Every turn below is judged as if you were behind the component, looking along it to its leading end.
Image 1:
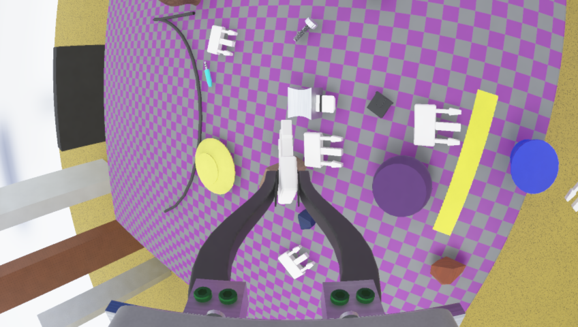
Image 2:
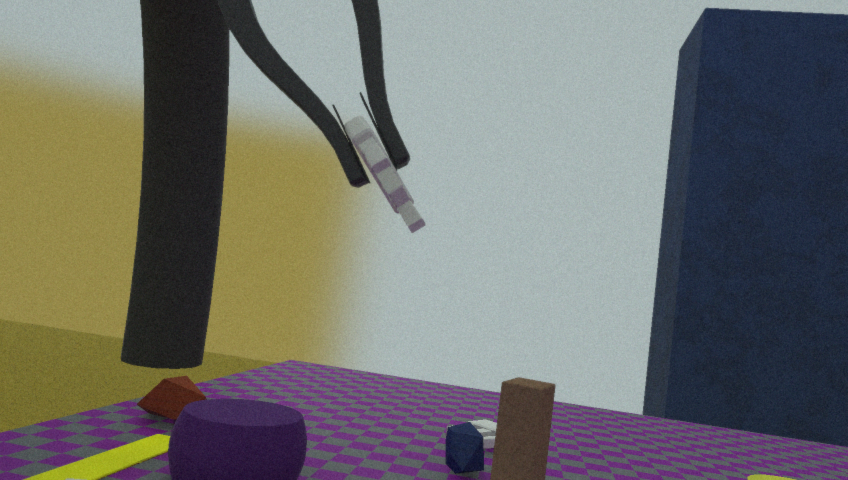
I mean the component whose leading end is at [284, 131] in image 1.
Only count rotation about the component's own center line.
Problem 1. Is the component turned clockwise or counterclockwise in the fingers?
clockwise
